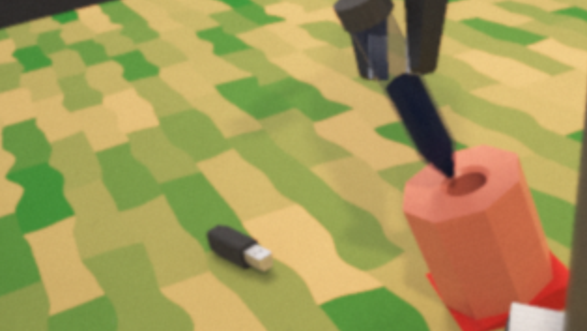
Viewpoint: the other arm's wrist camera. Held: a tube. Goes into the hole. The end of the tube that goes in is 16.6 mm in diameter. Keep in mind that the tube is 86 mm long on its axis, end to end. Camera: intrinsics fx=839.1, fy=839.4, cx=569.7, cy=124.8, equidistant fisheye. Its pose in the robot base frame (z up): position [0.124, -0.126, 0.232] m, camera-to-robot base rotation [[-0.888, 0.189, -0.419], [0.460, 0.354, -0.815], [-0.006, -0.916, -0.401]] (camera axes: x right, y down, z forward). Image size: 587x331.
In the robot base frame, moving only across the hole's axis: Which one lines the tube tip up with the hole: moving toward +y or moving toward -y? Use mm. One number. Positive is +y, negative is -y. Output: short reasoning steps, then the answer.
Move to the right ≈ 4.5 mm, along [-0.95, 0.18, 0.26]
Move further from the camera ≈ -6.0 mm, along [-0.17, -0.98, 0.05]
y: 4.5 × 0.18 + -6.0 × -0.98 = 6.7 mm
=> 6.7
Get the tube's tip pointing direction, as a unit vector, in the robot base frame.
[-0.36, 0.00, -0.93]
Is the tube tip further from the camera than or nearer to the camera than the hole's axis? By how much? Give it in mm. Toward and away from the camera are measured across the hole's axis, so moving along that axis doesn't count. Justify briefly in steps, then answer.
Tip at (451, 176), hole at (465, 180)
Gap along the axis ≈ 0.4 mm
Pushed straight in, it lands at (452, 177)
Its miss has a component of 7.6 px further from the camera
Scale that way ≈ 1.27 px/mm
Offset = 7.6 / 1.27 = 6.0 mm
=> further, 6.0 mm
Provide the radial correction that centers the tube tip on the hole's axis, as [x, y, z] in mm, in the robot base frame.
[-3.3, 6.7, 0.9]
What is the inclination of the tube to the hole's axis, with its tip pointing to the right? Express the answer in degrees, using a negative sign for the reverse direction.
6
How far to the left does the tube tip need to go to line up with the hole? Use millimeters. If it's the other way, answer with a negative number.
-4.5
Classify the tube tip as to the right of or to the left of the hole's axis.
left
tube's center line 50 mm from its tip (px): (399, 77)
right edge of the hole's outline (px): (485, 172)
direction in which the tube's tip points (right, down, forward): [0.33, 0.78, 0.53]
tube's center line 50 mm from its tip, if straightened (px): (411, 70)
